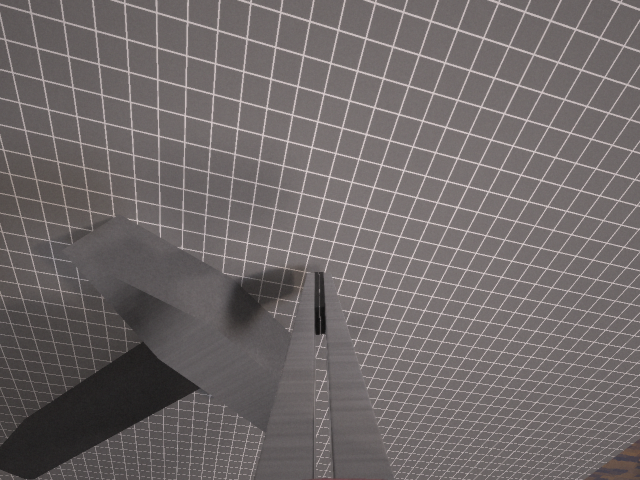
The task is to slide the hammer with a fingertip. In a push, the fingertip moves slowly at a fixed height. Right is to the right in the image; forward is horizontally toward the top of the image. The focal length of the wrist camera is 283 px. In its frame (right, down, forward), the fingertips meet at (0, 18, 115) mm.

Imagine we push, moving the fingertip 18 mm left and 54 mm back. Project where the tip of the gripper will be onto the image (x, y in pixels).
(283, 373)

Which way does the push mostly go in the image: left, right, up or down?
down

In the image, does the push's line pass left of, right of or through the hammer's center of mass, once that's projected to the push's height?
Right of it

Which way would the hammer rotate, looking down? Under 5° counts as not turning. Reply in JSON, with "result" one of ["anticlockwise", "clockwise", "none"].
{"result": "clockwise"}

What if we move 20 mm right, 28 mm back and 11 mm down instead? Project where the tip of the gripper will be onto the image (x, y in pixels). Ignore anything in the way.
(360, 317)

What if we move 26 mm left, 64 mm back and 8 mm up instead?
(266, 402)
